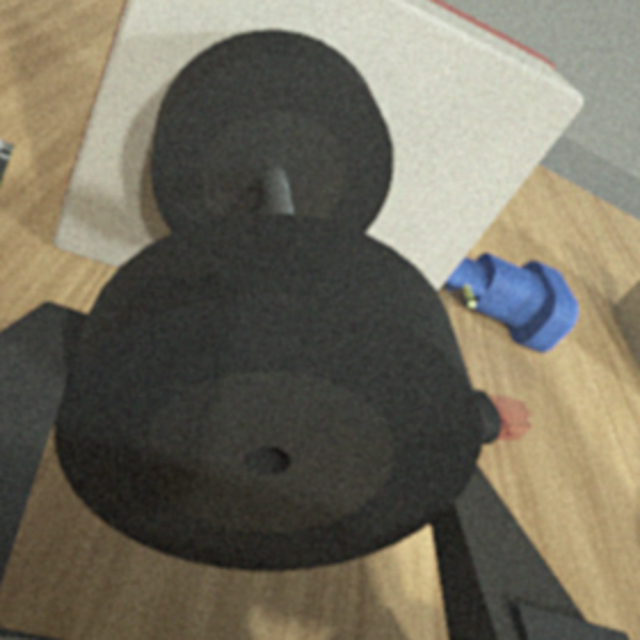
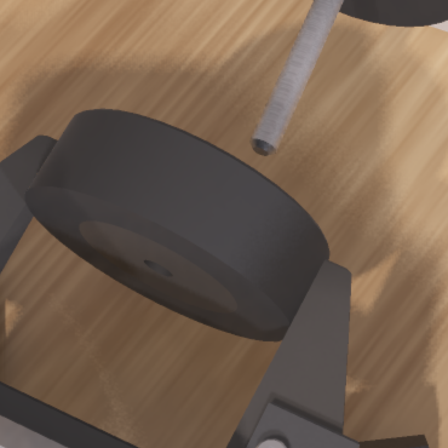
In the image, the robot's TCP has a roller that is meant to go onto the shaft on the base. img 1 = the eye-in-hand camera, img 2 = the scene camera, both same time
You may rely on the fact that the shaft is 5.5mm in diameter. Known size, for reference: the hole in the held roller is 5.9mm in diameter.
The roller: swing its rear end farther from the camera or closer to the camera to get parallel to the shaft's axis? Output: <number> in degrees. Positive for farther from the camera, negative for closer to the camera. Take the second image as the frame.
-2

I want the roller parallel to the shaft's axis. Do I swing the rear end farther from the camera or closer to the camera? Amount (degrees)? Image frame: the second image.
2° closer

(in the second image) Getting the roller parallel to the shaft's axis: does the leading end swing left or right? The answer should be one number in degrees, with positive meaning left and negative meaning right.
4

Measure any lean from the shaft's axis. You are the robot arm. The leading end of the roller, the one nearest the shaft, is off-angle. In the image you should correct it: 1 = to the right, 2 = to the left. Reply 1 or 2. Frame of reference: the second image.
2

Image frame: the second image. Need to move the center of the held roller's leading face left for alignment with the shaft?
no

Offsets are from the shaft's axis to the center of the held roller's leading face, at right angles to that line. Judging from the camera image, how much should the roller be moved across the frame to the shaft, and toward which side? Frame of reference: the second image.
6.9 mm toward the right
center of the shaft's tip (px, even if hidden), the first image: (300, 330)
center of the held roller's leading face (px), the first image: (268, 369)
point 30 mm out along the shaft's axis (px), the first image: (326, 485)
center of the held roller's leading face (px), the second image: (201, 191)
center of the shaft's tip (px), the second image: (260, 151)
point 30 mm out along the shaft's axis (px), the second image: (197, 291)
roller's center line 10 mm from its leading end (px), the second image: (175, 237)
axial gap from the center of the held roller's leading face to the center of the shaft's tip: 11.7 mm
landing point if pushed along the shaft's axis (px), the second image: (226, 138)
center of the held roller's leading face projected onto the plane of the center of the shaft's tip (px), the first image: (262, 317)

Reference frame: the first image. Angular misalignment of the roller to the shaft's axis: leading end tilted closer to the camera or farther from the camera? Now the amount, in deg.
2° farther

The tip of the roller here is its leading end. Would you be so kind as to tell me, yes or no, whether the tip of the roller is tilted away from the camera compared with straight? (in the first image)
Yes
